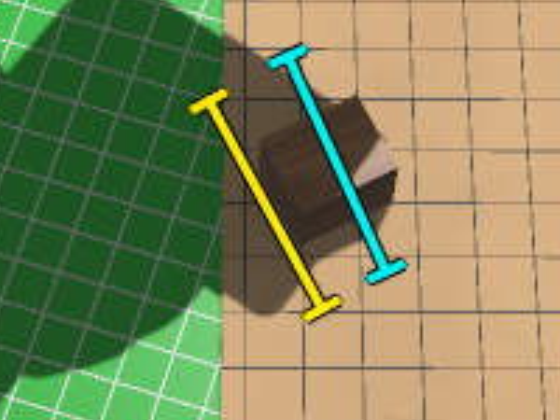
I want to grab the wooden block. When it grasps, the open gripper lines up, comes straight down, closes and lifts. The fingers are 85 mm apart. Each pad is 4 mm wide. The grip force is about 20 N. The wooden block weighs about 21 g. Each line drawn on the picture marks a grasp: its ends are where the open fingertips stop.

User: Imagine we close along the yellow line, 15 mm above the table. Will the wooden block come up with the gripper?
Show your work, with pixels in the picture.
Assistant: Open fingertips: [208, 101] and [322, 308]
Way in: clear.
Between the pads: nothing. They close 4 mm to the side of it.
Answer: No.
